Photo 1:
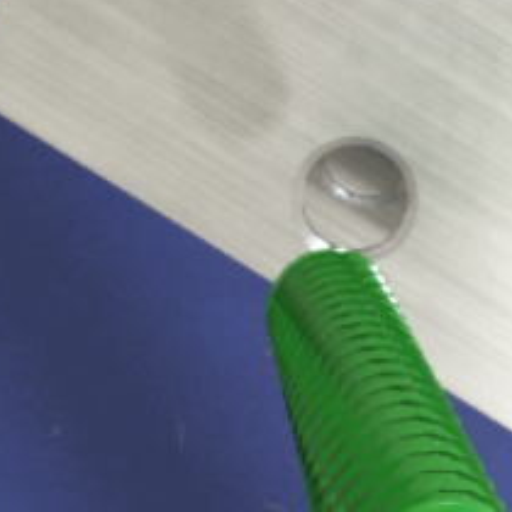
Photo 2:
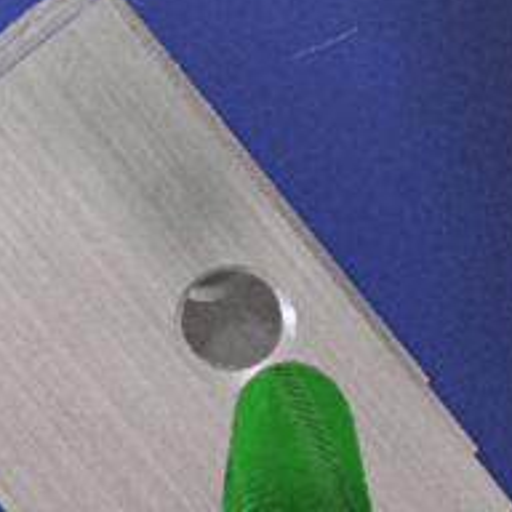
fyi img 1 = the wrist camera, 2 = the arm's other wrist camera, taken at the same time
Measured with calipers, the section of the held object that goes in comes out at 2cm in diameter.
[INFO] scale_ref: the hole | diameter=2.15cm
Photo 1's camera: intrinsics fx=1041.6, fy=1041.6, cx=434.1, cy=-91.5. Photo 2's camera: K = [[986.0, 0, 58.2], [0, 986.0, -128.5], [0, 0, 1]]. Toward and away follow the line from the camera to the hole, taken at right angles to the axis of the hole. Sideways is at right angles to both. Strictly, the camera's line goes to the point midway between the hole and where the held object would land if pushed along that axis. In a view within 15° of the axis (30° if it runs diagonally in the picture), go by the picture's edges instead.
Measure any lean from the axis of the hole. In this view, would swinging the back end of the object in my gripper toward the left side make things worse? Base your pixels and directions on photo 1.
No
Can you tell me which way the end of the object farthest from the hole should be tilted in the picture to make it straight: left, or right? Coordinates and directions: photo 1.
Left
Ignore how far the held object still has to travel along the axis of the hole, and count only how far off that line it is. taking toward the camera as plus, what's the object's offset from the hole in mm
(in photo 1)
-4.6 mm
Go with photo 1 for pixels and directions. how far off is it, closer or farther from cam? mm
farther, 4.6 mm
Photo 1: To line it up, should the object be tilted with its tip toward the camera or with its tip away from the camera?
Tilt it 2° with its tip away from the camera.
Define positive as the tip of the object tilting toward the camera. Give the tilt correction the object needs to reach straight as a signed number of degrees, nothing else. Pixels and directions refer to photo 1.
-2
